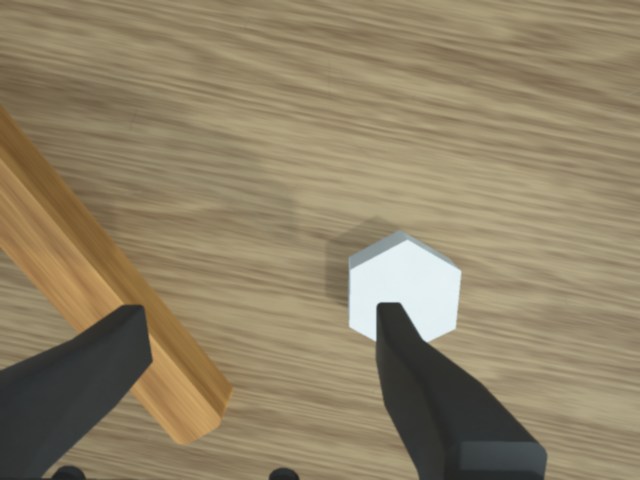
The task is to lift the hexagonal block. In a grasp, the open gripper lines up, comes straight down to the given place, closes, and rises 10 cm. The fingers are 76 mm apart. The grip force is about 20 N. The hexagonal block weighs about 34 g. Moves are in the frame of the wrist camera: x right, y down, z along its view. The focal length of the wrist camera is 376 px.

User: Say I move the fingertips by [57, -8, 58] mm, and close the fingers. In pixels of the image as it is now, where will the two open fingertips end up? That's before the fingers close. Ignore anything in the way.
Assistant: [319, 289] and [476, 287]

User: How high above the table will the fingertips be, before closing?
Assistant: 5 mm

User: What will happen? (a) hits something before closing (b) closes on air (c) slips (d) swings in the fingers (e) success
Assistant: e

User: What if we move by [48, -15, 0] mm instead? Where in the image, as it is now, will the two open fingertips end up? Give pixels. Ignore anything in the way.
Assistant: [290, 291] and [520, 289]

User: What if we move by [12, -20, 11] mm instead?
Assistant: [193, 272] and [403, 270]
